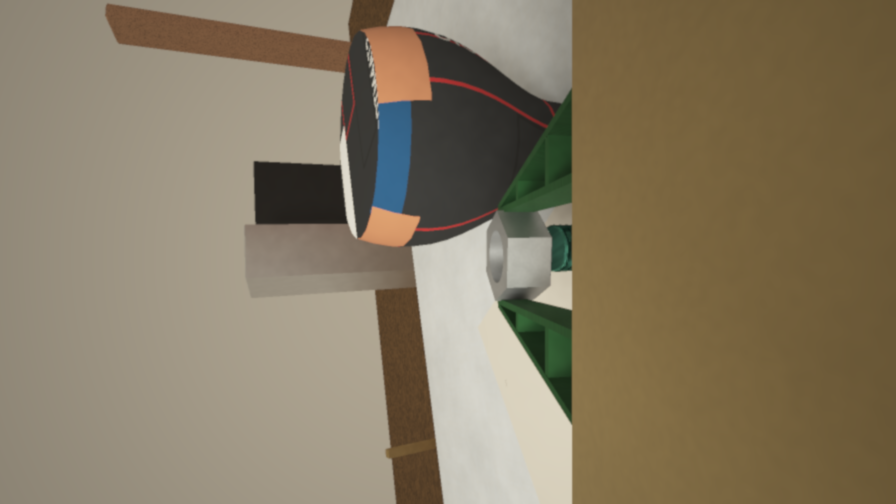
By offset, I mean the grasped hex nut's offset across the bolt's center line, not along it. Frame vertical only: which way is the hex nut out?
Toward the bottom

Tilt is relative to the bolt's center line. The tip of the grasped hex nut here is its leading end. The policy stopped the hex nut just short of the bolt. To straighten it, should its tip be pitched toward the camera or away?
Its tip should be pitched away from the camera.

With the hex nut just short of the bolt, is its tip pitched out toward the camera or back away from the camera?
Out toward the camera

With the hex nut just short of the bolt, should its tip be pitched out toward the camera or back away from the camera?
Back away from the camera
